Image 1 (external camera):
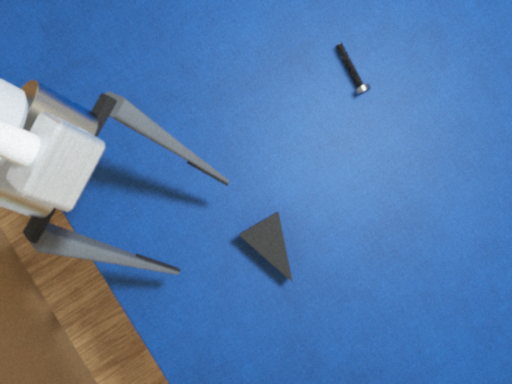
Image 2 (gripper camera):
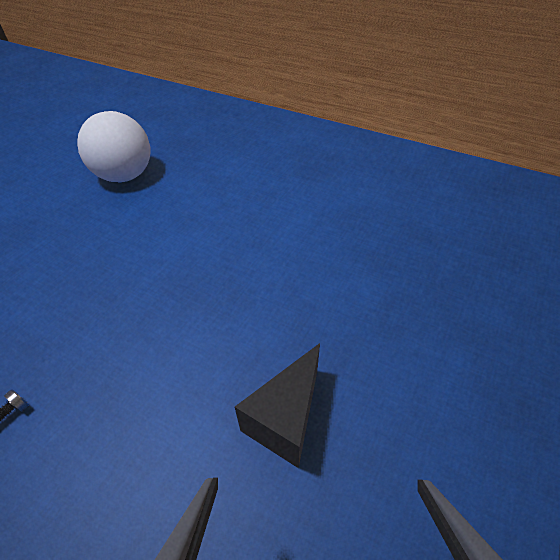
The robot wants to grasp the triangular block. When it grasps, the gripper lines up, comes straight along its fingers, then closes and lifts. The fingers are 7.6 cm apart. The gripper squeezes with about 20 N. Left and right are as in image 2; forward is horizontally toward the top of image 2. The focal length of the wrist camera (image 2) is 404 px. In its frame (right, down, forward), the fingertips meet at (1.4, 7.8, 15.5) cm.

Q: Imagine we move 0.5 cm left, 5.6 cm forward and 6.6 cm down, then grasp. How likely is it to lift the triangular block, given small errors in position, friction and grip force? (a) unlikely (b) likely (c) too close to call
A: b
